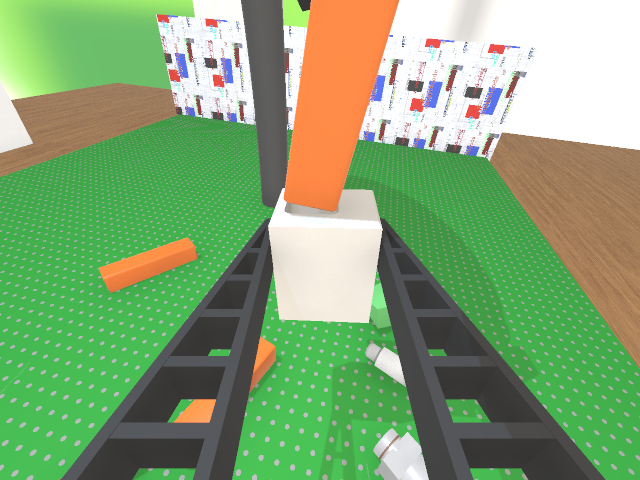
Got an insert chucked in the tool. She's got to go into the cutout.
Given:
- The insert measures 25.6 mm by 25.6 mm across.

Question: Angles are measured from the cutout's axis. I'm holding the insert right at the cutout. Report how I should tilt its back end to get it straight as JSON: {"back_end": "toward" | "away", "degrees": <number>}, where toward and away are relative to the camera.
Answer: {"back_end": "away", "degrees": 8}
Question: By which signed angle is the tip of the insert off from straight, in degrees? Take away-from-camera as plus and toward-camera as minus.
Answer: +8°
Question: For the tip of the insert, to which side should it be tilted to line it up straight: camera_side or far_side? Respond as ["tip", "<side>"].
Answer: ["tip", "camera_side"]
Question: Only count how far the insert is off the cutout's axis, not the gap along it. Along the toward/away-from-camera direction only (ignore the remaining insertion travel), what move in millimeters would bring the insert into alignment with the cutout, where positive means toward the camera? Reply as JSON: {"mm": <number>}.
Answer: {"mm": -3.3}
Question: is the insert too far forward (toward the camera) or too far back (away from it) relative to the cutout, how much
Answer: too far forward, 3.3 mm
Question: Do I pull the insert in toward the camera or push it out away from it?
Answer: Push it out away from the camera, 3.3 mm.
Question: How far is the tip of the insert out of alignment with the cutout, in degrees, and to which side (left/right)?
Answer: 11 degrees, left
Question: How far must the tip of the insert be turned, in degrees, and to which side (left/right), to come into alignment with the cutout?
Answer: 11 degrees, right
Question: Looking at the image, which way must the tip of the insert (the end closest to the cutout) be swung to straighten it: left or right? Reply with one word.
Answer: right
